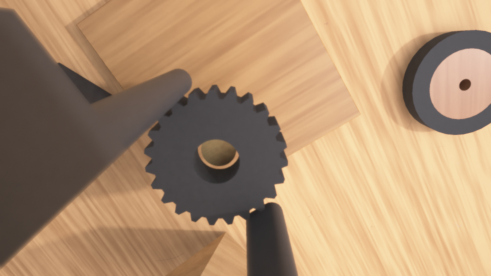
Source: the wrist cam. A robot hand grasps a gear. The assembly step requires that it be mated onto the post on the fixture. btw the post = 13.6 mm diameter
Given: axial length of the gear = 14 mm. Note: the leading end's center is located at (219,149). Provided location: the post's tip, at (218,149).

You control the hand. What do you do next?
It's lined up and straight, so slide it straight on.
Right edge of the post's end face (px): (235,153)
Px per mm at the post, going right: 2.6
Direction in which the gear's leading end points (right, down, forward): [-0.01, -0.28, 0.96]
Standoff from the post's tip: 1 mm
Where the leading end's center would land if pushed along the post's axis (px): (219,148)
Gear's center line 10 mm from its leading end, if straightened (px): (217,158)
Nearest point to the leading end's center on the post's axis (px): (218,151)
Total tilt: 0°
